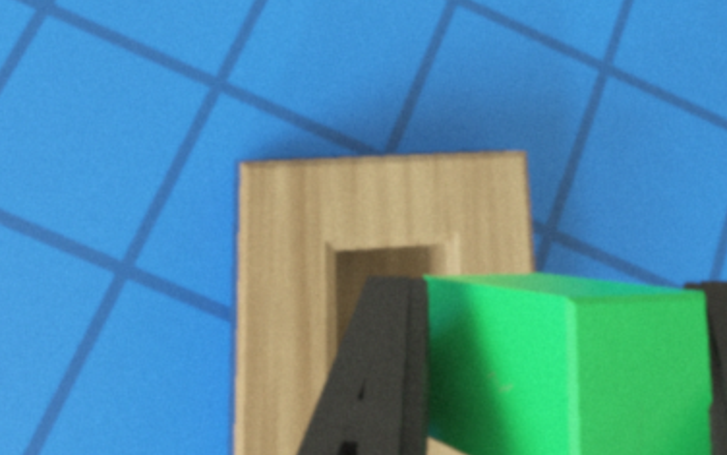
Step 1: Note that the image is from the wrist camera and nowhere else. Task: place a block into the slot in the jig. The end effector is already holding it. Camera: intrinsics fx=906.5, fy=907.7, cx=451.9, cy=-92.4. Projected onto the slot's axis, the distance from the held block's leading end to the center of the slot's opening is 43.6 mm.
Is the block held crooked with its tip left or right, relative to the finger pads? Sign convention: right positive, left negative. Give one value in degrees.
-28

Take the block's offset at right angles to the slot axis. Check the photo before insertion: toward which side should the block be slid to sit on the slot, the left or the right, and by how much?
The left, 2.4 mm

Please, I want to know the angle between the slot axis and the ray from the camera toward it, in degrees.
11

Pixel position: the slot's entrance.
(394, 308)

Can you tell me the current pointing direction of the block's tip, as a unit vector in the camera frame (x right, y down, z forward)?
[-0.46, 0.28, 0.84]

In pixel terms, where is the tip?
(481, 348)

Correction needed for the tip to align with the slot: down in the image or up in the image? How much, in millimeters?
0.3 mm down

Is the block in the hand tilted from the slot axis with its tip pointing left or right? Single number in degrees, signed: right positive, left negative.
-15

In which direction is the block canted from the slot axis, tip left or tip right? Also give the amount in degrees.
15° left

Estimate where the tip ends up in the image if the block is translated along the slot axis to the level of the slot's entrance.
(410, 305)

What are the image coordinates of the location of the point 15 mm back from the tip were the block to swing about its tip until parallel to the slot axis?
(521, 371)

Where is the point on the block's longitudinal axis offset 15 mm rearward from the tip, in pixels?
(558, 369)

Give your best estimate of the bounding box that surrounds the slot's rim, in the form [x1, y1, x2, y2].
[336, 243, 453, 378]

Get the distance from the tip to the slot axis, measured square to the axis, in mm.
2.4
